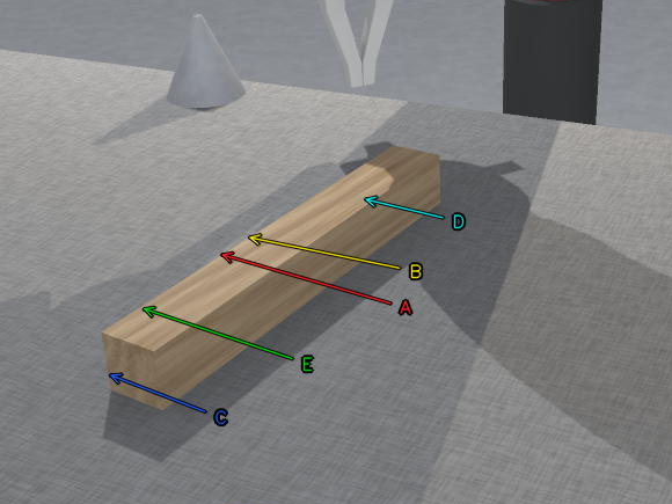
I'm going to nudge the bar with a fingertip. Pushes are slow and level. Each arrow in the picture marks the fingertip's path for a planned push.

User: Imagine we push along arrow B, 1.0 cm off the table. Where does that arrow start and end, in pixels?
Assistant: From (399, 268) to (250, 237)

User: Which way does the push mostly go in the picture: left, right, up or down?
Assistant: left

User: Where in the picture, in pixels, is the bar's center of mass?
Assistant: (295, 257)

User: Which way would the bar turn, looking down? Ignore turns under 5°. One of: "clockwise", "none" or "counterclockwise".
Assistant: counterclockwise
